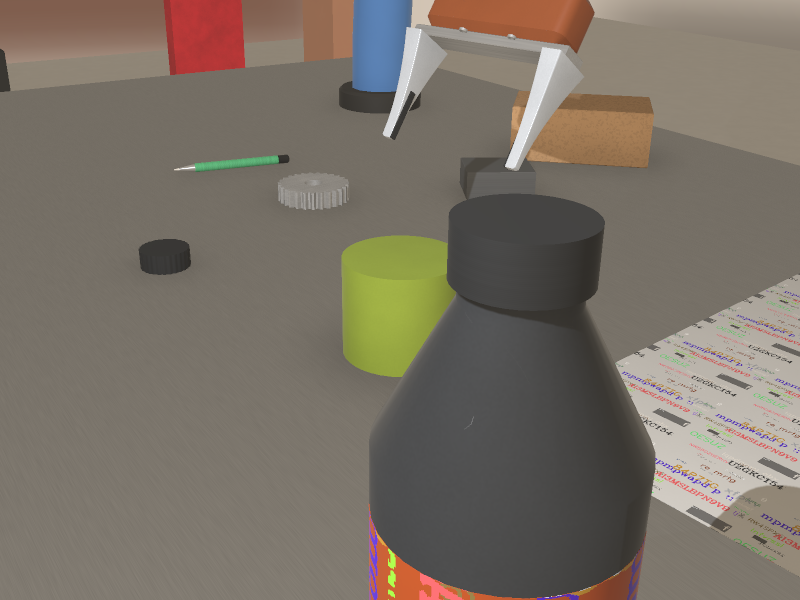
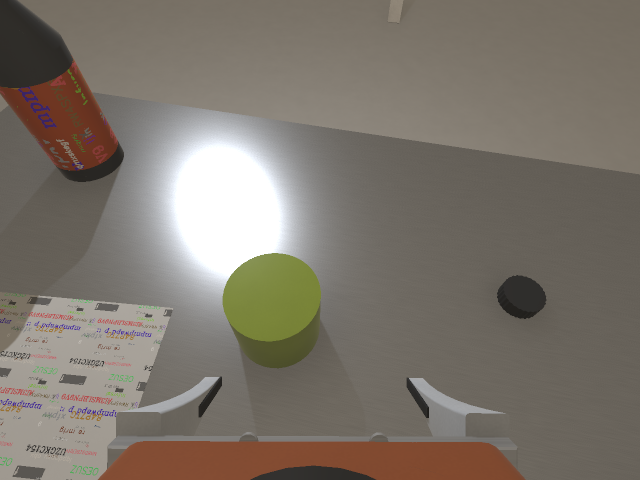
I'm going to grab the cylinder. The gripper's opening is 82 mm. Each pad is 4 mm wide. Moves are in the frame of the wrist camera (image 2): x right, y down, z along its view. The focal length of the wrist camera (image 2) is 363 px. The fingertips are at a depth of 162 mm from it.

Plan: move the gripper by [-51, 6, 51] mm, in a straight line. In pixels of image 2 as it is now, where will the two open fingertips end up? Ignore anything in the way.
[158, 357] and [298, 358]

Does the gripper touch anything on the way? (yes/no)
no

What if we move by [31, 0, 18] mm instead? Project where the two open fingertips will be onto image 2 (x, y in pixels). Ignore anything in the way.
[295, 367] and [460, 367]

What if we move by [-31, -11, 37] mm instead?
[184, 333] and [334, 334]

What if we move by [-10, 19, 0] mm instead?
[200, 423] and [384, 423]

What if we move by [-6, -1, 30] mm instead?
[226, 356] and [381, 357]

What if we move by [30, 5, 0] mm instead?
[288, 393] and [472, 394]

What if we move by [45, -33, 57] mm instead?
[321, 290] and [457, 291]
